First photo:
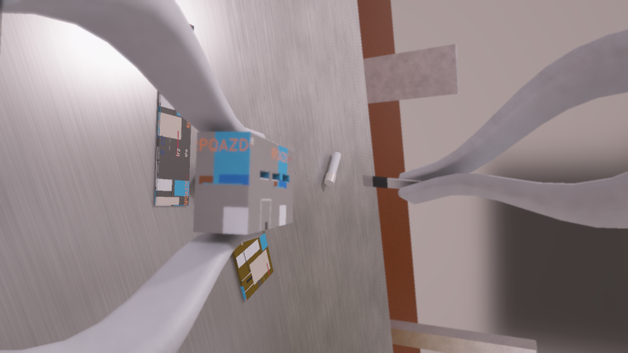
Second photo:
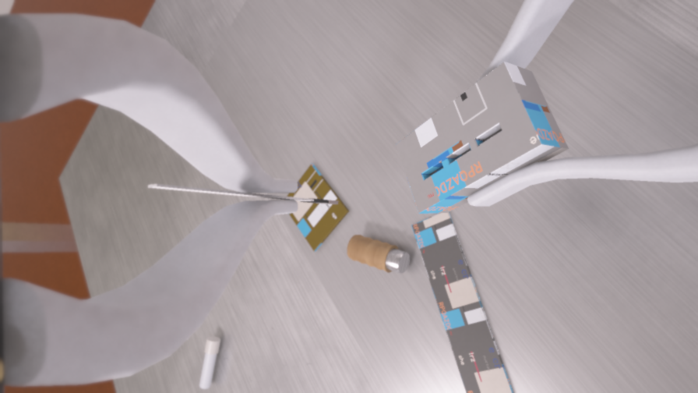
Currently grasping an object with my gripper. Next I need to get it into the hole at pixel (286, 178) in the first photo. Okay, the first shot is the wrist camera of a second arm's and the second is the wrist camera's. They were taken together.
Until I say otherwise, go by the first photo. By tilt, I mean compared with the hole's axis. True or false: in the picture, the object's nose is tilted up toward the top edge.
True
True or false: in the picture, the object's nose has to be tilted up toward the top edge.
False
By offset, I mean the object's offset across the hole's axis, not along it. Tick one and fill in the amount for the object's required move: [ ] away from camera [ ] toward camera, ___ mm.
Toward camera, 25.4 mm
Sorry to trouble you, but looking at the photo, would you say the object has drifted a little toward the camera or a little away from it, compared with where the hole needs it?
away
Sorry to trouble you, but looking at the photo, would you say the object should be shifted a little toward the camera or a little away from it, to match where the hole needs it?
toward
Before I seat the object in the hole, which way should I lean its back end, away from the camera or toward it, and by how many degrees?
Away from the camera, by 2 degrees.
